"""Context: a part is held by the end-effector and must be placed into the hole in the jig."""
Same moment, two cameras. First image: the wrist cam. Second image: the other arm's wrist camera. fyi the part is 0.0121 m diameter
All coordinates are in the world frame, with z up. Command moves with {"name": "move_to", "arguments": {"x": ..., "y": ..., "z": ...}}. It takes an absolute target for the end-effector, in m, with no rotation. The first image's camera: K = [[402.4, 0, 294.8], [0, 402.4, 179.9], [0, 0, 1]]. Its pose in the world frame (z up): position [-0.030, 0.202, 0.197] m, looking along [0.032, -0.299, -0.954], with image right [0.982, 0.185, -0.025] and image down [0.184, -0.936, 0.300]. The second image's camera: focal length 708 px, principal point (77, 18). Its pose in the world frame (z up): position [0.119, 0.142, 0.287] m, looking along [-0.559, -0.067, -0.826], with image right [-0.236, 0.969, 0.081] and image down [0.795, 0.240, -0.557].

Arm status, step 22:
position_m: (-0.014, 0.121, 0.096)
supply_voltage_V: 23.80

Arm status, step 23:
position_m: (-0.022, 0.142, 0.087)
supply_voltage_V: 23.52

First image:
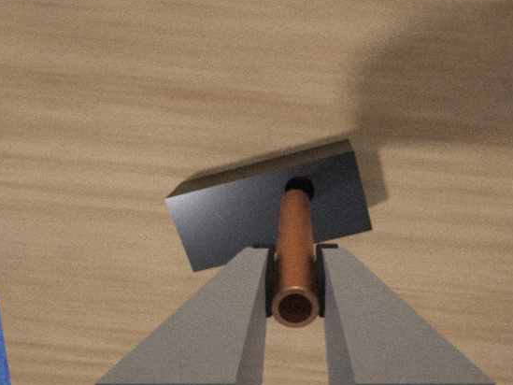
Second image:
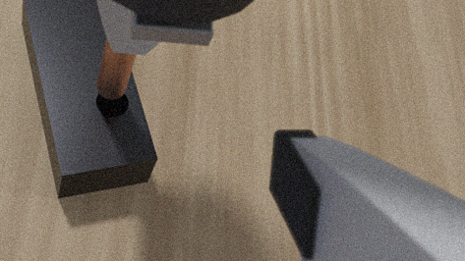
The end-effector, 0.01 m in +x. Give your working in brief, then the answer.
Now at (-0.022, 0.142, 0.087)
Move by (0.010, 0.000, 0.000)
x: -0.022 + 0.010 = -0.012
y: 0.142 + 0.000 = 0.142
z: 0.087 + 0.000 = 0.087
=> {"name": "move_to", "arguments": {"x": -0.012, "y": 0.142, "z": 0.087}}
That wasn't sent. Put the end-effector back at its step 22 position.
{"name": "move_to", "arguments": {"x": -0.014, "y": 0.121, "z": 0.096}}
